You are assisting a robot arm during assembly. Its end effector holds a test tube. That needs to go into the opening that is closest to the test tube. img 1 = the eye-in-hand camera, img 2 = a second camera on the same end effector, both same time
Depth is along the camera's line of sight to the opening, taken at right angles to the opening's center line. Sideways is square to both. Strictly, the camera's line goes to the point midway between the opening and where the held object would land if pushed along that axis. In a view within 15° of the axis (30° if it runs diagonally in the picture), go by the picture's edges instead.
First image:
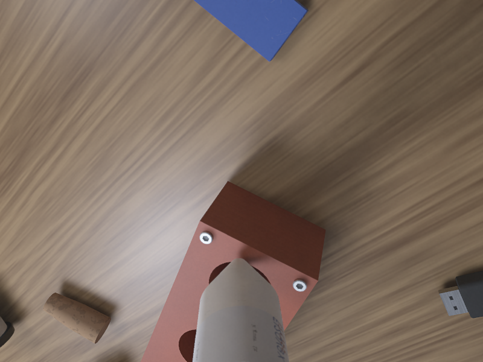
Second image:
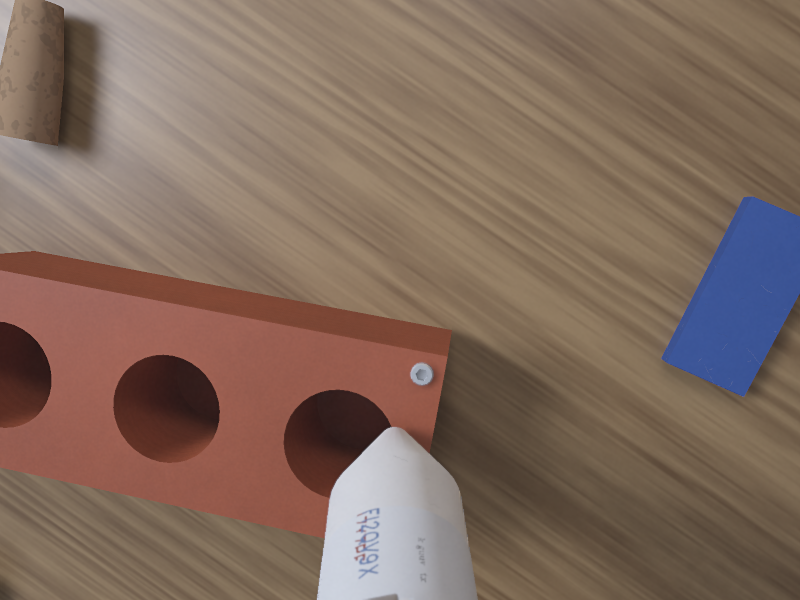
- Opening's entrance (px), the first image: (240, 289)
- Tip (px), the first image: (238, 265)
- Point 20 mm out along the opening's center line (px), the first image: (227, 321)
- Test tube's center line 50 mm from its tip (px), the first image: (240, 358)
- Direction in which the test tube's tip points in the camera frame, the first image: [-0.02, -0.37, 0.93]
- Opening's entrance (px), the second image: (339, 445)
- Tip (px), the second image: (394, 439)
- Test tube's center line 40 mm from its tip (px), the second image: (396, 554)
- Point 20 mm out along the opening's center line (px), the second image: (322, 474)
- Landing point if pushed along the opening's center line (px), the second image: (395, 435)
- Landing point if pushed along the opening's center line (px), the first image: (240, 261)
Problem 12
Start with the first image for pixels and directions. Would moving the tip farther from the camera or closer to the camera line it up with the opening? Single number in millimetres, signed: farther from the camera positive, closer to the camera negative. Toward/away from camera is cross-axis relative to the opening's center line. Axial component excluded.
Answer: 14.5
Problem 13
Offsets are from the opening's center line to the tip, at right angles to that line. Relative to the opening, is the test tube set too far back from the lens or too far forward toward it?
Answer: Too far forward toward the lens, 14.5 mm.
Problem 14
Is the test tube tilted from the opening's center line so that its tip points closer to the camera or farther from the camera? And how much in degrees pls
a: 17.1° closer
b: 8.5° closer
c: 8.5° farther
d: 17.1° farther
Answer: c
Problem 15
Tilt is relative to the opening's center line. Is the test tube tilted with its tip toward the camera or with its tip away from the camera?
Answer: It's tilted 8.5° with its tip away from the camera.
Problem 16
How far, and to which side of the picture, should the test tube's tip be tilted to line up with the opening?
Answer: 14.2° to the right
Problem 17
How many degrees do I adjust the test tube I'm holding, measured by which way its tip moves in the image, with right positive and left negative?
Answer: 14.2°
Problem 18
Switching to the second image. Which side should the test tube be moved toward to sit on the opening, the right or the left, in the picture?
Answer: left
